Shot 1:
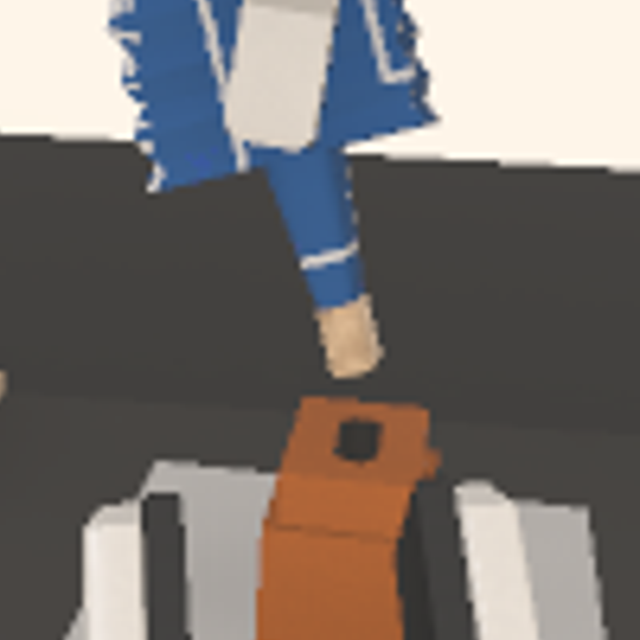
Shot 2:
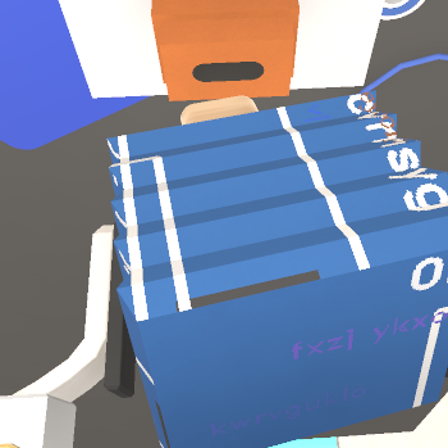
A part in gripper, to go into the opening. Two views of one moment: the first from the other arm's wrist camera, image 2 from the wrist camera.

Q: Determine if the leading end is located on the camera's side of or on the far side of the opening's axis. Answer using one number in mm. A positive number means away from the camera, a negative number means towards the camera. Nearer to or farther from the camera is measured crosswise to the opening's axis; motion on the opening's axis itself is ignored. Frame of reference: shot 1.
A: -3
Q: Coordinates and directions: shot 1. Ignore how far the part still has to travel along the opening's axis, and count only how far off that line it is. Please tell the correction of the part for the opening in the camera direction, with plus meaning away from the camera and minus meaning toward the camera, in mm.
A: +3 mm
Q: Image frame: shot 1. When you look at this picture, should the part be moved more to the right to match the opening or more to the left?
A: right
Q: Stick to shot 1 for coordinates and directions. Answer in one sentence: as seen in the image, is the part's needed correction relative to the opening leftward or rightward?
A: Its needed correction is rightward.
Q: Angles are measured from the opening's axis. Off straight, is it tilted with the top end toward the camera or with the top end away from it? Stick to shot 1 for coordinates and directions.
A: Top away
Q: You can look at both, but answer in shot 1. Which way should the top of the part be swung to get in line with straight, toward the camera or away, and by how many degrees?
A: Toward the camera, 12°
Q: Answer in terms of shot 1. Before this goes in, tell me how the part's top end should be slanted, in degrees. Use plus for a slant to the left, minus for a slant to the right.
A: -18°
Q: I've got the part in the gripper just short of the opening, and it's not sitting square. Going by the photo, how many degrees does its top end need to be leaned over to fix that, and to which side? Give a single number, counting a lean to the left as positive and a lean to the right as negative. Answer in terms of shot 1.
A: -18°
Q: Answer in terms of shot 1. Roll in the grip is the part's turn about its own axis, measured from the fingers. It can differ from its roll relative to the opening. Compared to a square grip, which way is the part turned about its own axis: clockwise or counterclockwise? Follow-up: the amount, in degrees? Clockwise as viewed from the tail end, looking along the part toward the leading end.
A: counterclockwise, 2°
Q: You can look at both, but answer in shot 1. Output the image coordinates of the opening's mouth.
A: [358, 439]
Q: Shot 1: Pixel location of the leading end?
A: [357, 366]
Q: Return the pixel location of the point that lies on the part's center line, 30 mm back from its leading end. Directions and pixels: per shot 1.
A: [309, 169]
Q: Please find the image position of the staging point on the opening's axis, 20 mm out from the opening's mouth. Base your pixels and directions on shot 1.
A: [368, 314]
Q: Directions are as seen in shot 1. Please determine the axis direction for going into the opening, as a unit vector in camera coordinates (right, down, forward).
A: [-0.04, 0.96, 0.28]
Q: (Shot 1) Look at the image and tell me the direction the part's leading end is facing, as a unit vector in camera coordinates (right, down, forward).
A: [0.24, 0.97, 0.04]
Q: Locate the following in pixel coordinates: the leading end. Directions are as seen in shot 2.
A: [217, 110]
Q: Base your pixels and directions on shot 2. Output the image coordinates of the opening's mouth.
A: [228, 71]
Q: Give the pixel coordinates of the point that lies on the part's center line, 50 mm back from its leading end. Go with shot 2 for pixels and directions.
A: [279, 275]
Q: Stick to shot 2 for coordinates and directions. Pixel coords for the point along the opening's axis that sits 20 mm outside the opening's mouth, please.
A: [231, 138]
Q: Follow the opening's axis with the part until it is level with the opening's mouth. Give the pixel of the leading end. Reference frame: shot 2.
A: [216, 70]
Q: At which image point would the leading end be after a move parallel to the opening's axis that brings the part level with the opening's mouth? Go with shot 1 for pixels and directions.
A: [351, 446]
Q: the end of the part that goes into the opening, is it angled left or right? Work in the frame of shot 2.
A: left
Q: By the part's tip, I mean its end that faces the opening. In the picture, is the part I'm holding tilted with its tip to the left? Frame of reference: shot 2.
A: Yes
